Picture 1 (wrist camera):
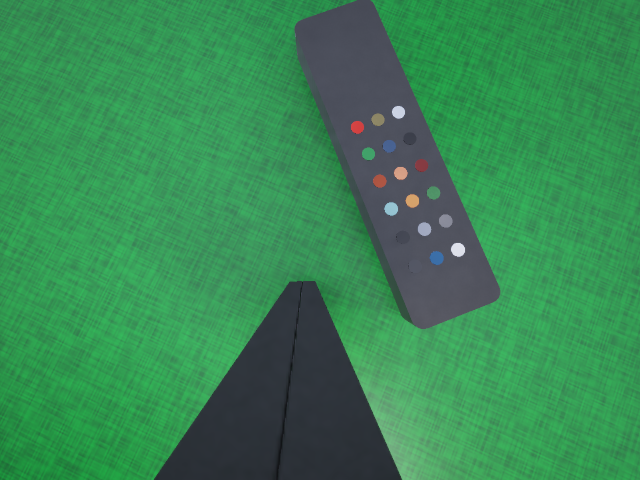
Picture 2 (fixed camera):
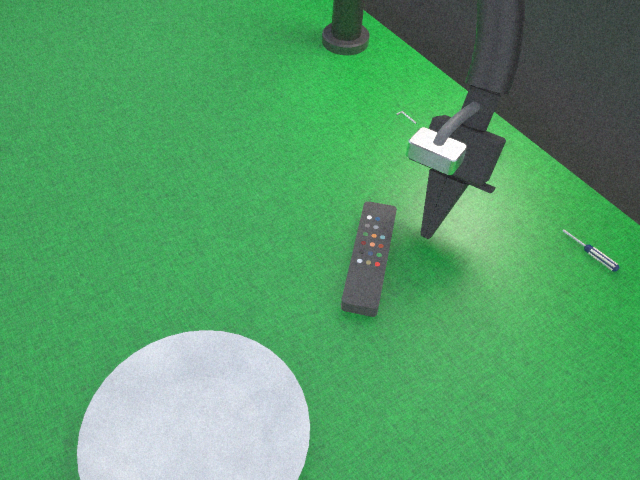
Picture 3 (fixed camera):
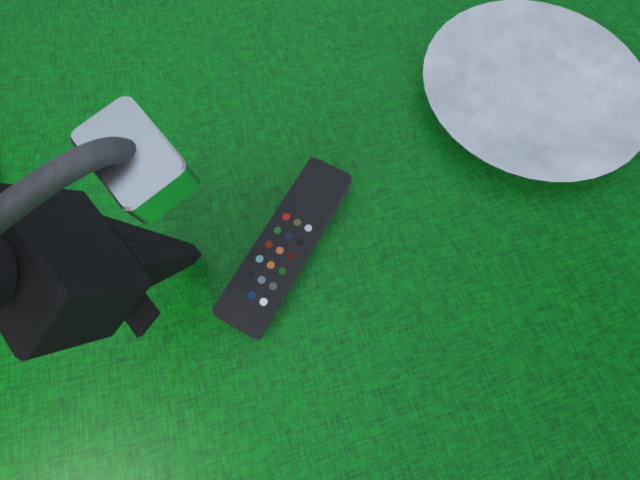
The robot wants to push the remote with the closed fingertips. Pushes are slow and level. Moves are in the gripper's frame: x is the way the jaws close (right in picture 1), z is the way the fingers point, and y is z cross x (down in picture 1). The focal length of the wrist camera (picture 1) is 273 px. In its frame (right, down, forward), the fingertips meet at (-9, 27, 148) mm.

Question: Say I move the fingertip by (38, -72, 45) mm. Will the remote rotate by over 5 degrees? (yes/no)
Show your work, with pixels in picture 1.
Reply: The push goes from (303, 290) to (366, 139).
In picture 1, it goes mostly up.
The center of mass is at (387, 160).
The push's line passes left of the center of mass.
Pushing up, left of the center of mass, turns it clockwise.
Answer: yes
